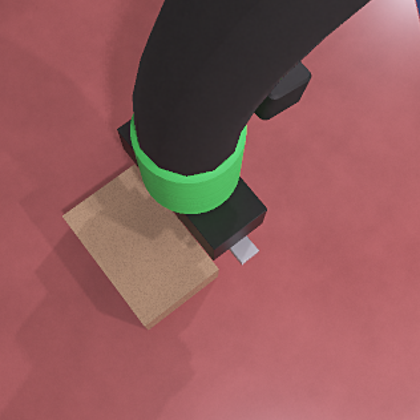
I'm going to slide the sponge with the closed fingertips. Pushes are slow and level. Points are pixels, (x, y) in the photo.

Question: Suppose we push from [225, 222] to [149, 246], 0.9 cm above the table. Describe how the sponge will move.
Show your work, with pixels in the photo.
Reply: In the photo, it goes mostly left.
The center of mass is at [141, 246].
The push's line passes through the center of mass.
Pushing left, through the center of mass, slides it with almost no turn.
Answer: It slides along with almost no turn.
